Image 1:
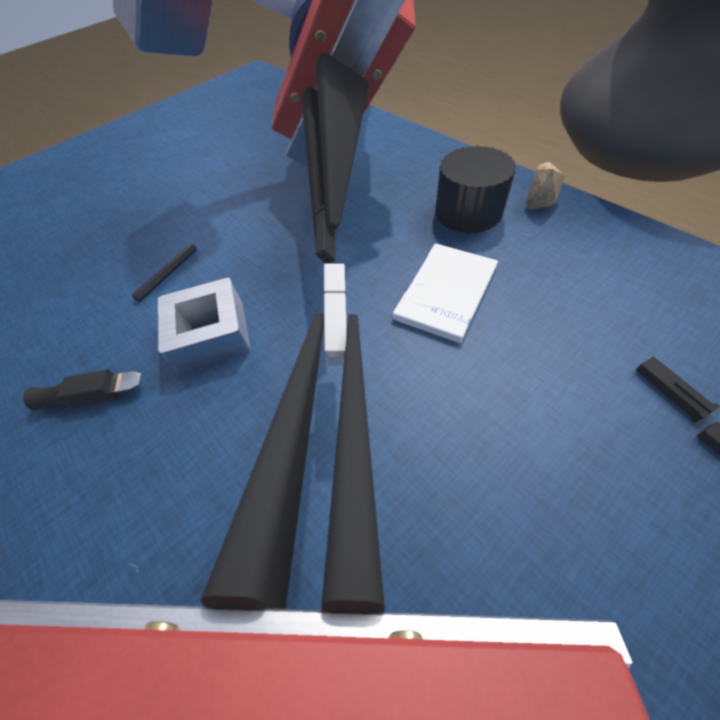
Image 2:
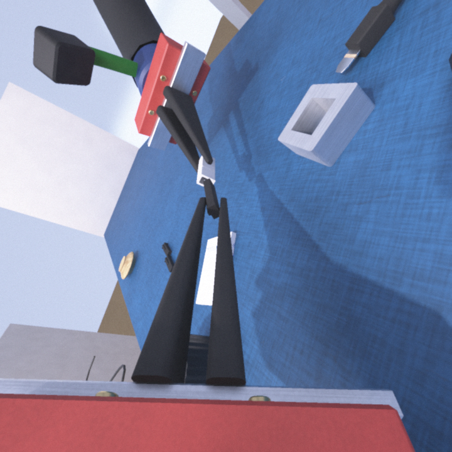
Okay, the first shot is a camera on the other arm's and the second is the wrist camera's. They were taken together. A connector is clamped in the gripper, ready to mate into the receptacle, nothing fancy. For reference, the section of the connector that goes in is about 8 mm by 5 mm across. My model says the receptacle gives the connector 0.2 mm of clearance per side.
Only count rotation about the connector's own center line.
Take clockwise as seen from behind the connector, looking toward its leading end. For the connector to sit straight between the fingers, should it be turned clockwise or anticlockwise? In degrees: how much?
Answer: Clockwise, 24.8 degrees
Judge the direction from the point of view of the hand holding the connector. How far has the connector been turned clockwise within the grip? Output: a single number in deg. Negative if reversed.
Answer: -24.8
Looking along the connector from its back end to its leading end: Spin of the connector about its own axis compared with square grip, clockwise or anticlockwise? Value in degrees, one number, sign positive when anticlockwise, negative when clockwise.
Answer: 24.8
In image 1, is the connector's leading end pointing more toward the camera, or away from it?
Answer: Toward
